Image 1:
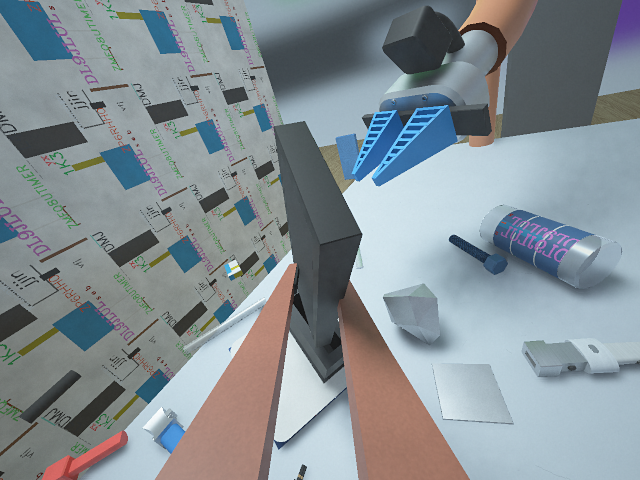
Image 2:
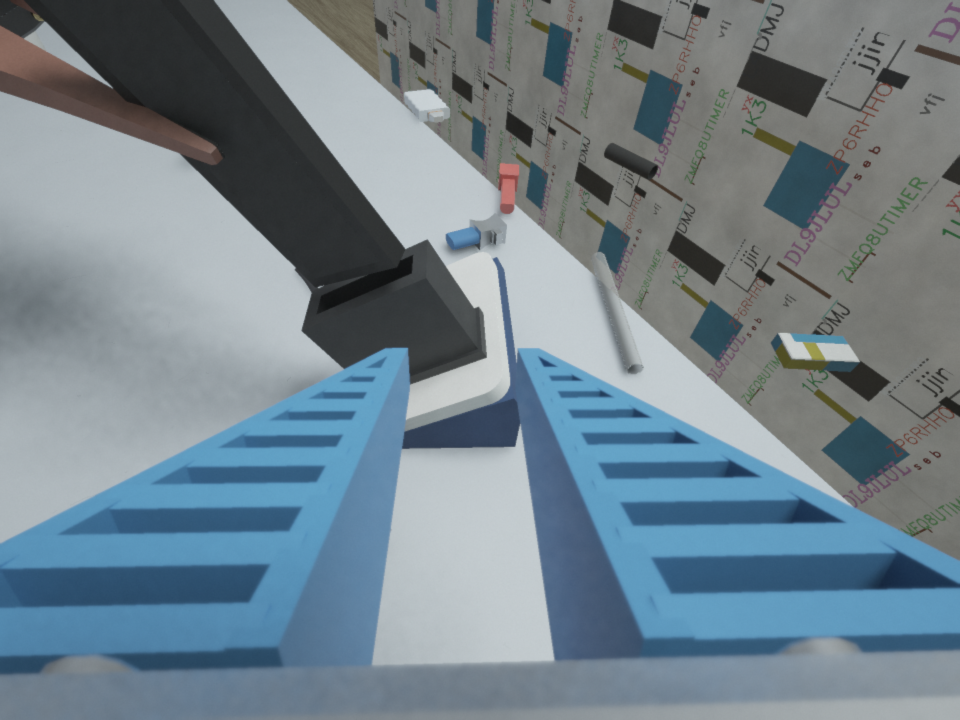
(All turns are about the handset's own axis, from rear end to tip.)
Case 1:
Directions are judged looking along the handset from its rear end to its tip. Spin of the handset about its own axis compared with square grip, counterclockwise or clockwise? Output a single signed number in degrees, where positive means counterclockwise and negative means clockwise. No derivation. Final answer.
18
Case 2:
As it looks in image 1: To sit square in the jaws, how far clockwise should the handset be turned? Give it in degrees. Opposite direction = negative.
18
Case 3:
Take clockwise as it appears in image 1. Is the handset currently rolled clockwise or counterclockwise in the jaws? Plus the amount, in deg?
Counterclockwise, 18°
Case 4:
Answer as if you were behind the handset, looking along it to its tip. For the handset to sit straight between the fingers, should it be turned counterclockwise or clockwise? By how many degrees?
Clockwise, 18°
